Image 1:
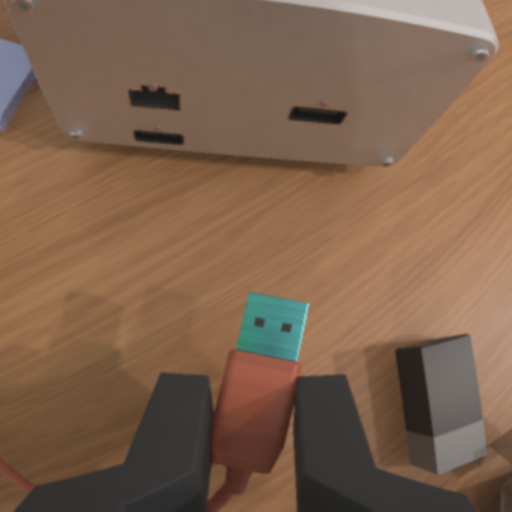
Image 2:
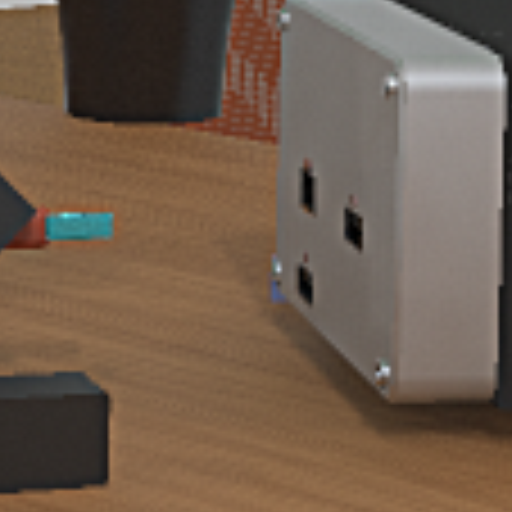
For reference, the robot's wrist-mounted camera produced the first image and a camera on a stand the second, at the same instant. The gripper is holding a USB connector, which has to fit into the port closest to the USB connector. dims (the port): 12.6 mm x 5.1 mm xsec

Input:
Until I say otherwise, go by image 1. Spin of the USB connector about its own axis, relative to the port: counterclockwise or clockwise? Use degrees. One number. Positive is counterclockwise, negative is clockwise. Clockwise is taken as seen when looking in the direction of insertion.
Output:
10

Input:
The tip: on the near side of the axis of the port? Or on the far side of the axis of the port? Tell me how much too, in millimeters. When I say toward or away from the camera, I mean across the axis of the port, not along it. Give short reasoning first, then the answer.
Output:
Image 1: tip at (278, 298), port at (317, 115)
Image 2: tip at (112, 225), port at (353, 228)
Let g be the gap along the axis, d the offset away from image 1's camera, and s the offset to the right in image 1
s ≈ -9.3 mm
In image 1 it looks 35.8 mm out along the axis: 0.85 g + 0.52 d + 0.03 s = 35.8
In image 2 it looks -1.5 mm across the axis (down is positive): 1.0 d - 0.05 s = -1.5
Solving: g = 43.6 mm, d = -2.0 mm
Answer: near side, 2.0 mm

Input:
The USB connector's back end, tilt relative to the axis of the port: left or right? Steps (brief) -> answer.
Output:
Tip at (278, 298)
30 mm back along its center line: (246, 440)
If it were straight, that would be at (276, 444)
The difference has a component of 30.5 px left
At about 5.23 px/mm, that's 30.5 / 5.23 = 5.8 mm
Its back end leans asin(5.8 / 30) = 11° that way, so its tip points right
Answer: left
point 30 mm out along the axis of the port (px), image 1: (323, 236)
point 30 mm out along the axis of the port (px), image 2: (194, 231)
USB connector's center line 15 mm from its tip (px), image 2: (31, 227)
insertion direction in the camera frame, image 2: [0.98, 0.01, 0.22]
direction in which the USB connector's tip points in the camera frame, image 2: [1.00, -0.03, 0.03]
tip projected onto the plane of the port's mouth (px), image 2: (341, 221)
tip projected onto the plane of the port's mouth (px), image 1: (279, 112)

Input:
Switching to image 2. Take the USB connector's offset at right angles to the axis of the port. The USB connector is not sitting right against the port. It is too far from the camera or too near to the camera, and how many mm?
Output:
Too far from the camera, by 9.4 mm.

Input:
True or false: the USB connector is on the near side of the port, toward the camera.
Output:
False

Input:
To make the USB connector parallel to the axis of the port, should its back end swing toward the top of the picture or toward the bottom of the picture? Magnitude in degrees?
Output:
up, 1 degree
